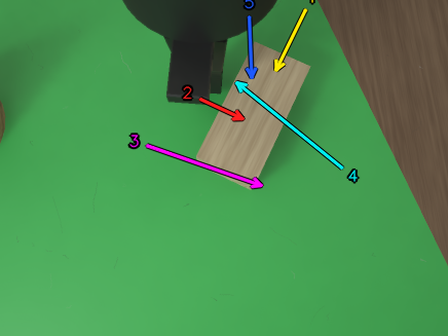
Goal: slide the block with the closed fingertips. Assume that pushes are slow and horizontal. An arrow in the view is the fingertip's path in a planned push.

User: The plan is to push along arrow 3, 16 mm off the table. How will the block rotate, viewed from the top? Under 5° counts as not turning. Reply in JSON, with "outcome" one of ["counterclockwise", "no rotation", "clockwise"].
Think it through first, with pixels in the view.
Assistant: The push goes from (147, 145) to (261, 185).
In the view, it goes mostly right.
The center of mass is at (252, 117).
The push's line passes below the center of mass.
Pushing right, below the center of mass, turns it counterclockwise.
Answer: {"outcome": "counterclockwise"}
